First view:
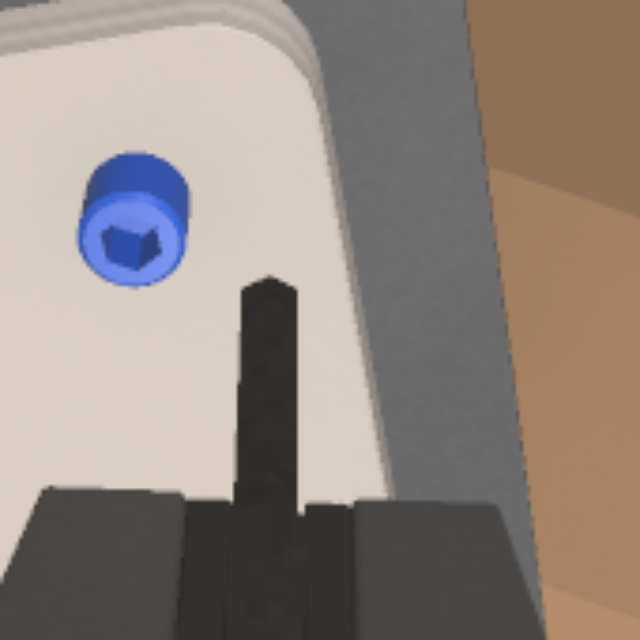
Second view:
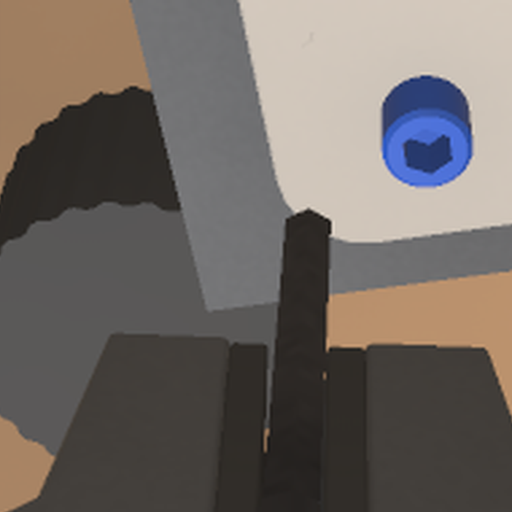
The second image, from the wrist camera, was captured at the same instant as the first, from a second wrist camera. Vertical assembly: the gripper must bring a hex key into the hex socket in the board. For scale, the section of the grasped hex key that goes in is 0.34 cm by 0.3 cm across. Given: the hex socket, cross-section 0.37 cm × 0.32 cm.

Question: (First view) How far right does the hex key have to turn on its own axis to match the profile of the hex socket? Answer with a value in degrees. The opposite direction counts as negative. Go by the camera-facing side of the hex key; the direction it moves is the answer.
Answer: -12

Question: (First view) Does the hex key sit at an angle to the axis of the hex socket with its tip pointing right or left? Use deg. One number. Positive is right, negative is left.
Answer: -1

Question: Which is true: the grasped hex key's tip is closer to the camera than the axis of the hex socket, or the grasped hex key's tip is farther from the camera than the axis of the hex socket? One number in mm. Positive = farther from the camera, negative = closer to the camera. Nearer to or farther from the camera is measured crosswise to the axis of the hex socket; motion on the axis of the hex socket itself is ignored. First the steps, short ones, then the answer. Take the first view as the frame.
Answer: The first view: tip at (269, 300), hex socket at (131, 243)
The second view: tip at (308, 229), hex socket at (427, 151)
Let g be the gap along the axis, d the offset away from the first view's camera, and s the offset to the right in the first view
s ≈ 7.8 mm
In the first view it looks 1.8 mm out along the axis: 0.5 g + 0.87 d - 0.06 s = 1.8
In the second view it looks 4.4 mm out along the axis: 0.5 g - 0.85 d - 0.18 s = 4.4
Solving: g = 8.1 mm, d = -2.1 mm
=> -2.1

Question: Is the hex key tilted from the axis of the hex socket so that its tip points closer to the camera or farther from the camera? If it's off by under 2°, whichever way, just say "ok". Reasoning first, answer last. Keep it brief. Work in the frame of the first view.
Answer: Tip at (269, 300)
20 mm back along its center line: (264, 547)
If it were straight, that would be at (259, 527)
The difference has a component of 20.3 px farther from the camera
At about 17.53 px/mm, that's 20.3 / 17.53 = 1.2 mm
Its rear end leans asin(1.2 / 20) = 3° that way, so its tip points closer to the camera
=> Closer
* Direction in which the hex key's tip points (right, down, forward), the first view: [0.05, -0.63, 0.77]
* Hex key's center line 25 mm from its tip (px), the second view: (294, 457)
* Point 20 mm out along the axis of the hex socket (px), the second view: (439, 322)
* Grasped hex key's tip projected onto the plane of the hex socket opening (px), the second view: (310, 166)
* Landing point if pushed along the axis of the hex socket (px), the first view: (272, 225)

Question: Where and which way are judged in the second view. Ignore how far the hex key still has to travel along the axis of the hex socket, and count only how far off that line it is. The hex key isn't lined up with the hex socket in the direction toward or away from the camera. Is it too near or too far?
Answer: Too far

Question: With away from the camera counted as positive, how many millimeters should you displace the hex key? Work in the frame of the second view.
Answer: -0.9 mm

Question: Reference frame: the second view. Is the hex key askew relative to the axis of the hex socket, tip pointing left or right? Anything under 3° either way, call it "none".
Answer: none

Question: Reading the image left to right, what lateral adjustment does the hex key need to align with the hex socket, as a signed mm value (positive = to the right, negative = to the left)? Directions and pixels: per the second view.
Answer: +8.0 mm
